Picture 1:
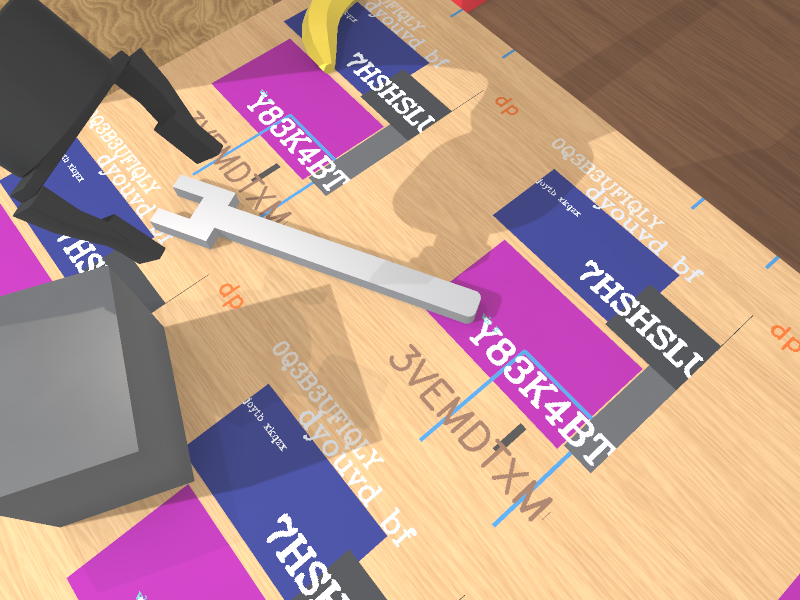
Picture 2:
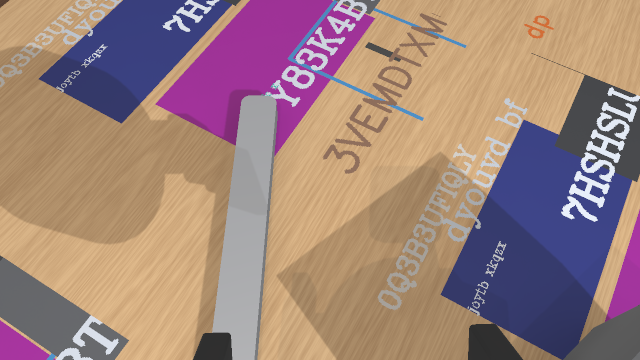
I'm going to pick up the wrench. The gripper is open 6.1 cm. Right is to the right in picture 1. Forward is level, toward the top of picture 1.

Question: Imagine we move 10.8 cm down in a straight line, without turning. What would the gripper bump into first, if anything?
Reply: The box
